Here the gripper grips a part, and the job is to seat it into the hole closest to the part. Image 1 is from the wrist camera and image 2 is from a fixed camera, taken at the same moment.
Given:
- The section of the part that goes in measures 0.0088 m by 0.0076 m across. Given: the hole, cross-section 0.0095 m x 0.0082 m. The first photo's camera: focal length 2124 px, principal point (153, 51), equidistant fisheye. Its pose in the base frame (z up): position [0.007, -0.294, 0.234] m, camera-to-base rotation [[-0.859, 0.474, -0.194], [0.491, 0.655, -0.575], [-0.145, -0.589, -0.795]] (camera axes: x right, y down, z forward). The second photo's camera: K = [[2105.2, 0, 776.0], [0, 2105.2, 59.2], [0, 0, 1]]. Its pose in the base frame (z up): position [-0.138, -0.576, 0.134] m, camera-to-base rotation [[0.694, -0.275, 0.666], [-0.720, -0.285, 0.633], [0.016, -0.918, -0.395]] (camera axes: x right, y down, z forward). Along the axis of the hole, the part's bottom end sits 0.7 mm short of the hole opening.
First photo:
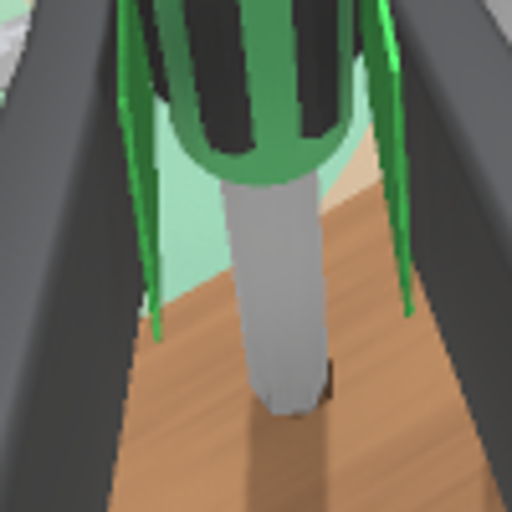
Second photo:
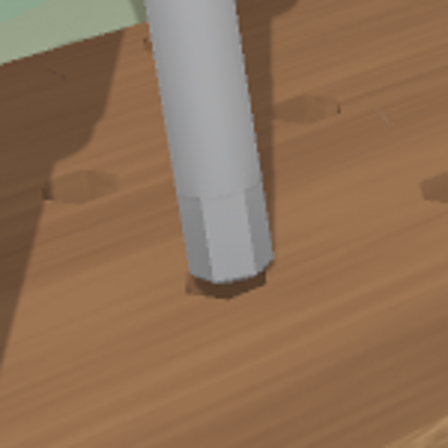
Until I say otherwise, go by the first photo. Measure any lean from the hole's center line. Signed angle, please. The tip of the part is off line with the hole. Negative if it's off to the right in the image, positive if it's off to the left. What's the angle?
2°
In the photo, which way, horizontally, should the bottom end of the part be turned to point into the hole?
Right
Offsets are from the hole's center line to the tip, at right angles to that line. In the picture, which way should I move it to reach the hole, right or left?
right
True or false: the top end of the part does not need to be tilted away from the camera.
False
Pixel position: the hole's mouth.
(296, 382)
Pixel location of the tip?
(289, 382)
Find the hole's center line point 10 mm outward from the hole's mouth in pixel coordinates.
(288, 339)
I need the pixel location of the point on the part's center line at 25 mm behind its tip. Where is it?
(281, 299)
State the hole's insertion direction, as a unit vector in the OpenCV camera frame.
[0.15, 0.59, 0.80]
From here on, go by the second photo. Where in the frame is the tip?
(232, 270)
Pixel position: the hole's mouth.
(226, 278)
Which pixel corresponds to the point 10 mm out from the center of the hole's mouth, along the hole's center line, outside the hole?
(217, 195)
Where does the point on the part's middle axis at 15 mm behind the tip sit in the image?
(211, 138)
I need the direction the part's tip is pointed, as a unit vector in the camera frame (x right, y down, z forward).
[0.07, 0.95, 0.29]
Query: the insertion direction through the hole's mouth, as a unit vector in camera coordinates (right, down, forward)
[-0.02, 0.92, 0.40]
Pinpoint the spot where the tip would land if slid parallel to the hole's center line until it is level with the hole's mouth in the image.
(233, 275)
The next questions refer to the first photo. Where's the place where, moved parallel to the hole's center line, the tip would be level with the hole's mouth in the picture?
(290, 385)
